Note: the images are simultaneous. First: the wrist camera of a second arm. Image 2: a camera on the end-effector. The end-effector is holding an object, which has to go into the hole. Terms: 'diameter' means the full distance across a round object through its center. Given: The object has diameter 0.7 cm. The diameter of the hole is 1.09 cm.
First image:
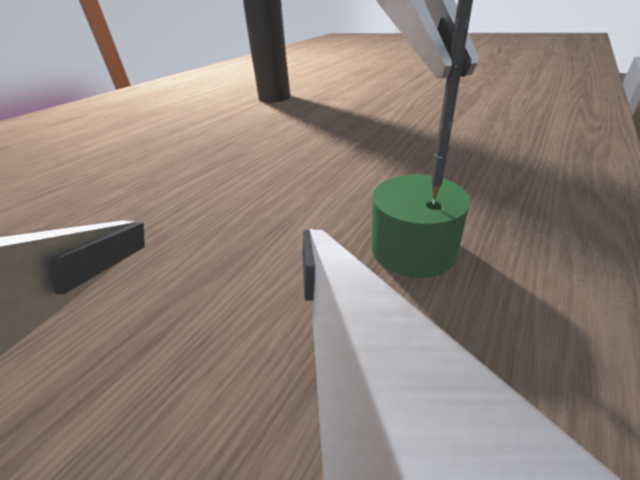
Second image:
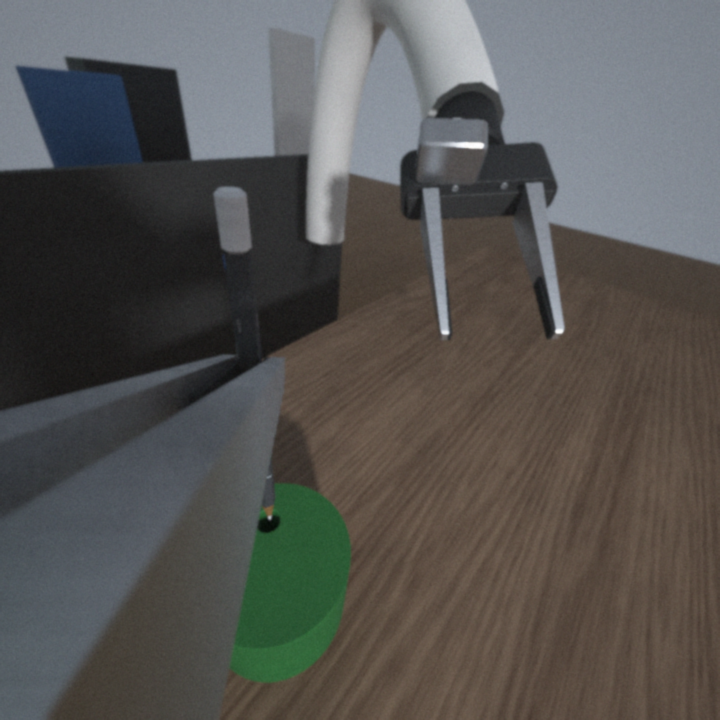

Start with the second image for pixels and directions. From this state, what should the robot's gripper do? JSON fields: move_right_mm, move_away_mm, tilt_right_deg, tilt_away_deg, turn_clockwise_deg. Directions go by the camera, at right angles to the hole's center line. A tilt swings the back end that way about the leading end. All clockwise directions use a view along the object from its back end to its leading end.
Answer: {"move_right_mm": -0.9, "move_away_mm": 0.2, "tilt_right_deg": 0, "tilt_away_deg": 0, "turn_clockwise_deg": 0}
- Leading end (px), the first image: (433, 203)
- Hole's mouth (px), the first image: (434, 205)
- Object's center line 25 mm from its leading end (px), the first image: (438, 170)
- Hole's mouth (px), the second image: (268, 520)
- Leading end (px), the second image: (269, 518)
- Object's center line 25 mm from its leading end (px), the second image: (266, 487)
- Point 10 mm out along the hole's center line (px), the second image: (266, 508)
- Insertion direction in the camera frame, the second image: [-0.09, 0.80, 0.60]
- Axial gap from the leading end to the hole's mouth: 1.5 mm
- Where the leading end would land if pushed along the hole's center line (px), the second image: (270, 520)
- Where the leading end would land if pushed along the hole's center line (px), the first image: (433, 205)
